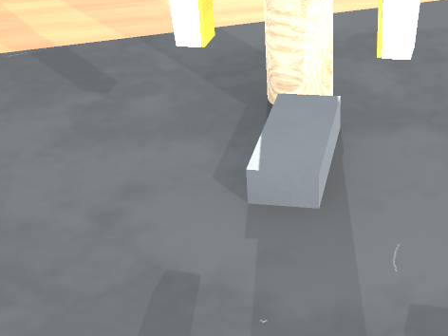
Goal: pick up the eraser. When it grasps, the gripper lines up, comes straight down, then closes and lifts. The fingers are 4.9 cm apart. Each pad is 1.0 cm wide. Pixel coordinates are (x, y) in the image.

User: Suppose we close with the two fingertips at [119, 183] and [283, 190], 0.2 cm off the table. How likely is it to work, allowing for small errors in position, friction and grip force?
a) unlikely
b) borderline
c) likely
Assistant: a
